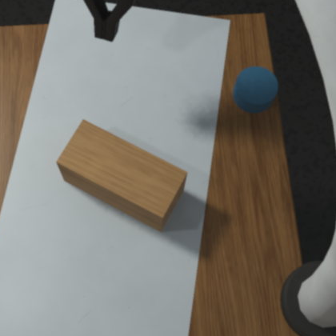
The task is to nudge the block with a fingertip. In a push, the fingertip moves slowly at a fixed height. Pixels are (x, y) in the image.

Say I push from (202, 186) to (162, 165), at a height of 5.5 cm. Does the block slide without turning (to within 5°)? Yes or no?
No

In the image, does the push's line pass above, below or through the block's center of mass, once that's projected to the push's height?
Above it

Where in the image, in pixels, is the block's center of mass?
(122, 176)

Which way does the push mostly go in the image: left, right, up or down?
left
